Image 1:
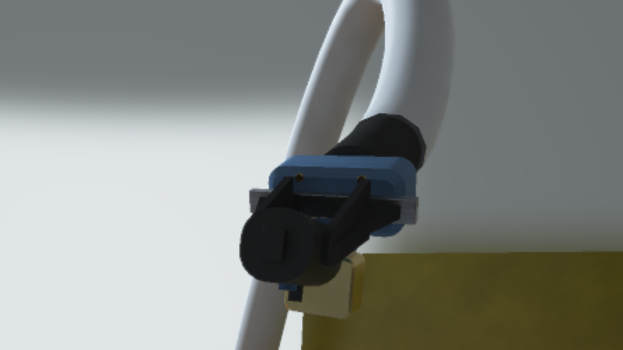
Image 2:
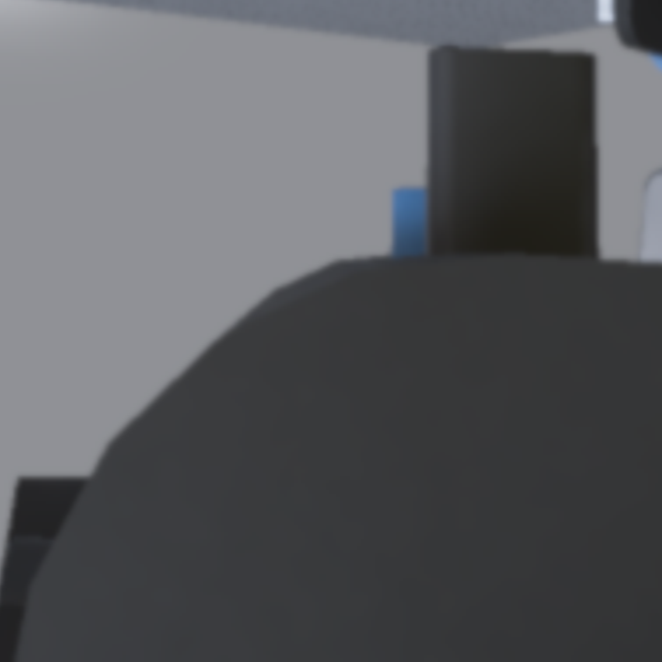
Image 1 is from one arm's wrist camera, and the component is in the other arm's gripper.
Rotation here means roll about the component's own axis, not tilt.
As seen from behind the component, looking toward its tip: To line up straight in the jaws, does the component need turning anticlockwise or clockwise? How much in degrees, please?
3 degrees anticlockwise
